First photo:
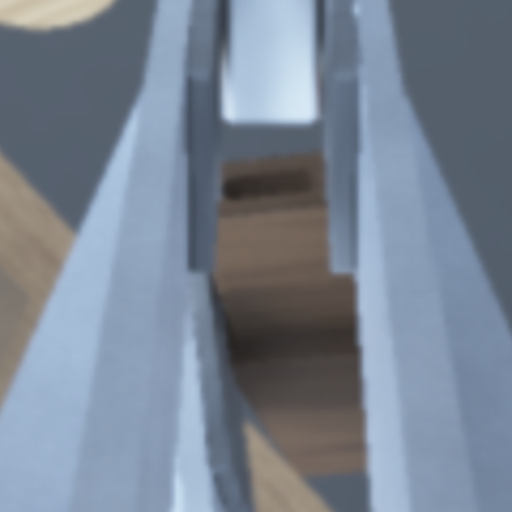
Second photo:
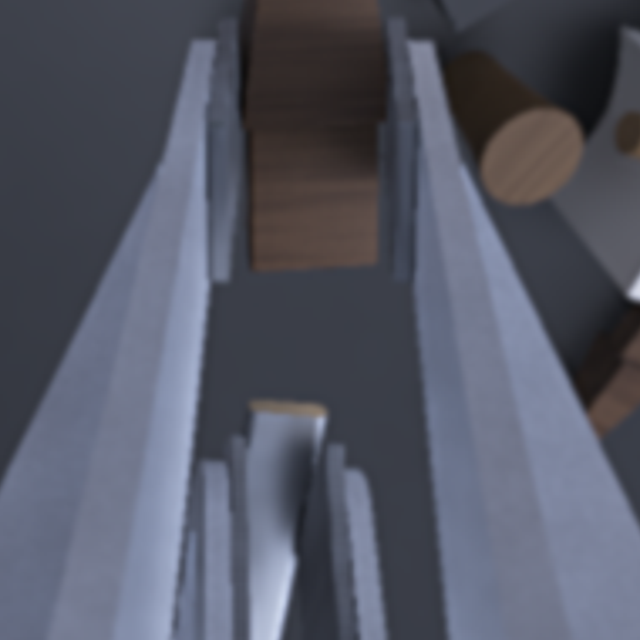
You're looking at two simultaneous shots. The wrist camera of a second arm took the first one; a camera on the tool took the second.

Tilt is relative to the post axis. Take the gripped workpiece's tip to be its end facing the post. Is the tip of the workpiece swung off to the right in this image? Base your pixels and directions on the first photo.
No.
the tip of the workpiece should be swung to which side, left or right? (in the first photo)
right
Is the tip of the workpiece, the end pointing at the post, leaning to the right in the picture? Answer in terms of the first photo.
No
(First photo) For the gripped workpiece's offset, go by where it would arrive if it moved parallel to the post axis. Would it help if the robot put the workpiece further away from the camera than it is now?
No
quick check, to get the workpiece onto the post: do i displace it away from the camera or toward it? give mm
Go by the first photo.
toward the camera, 5.8 mm
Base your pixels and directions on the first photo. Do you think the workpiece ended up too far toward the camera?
No
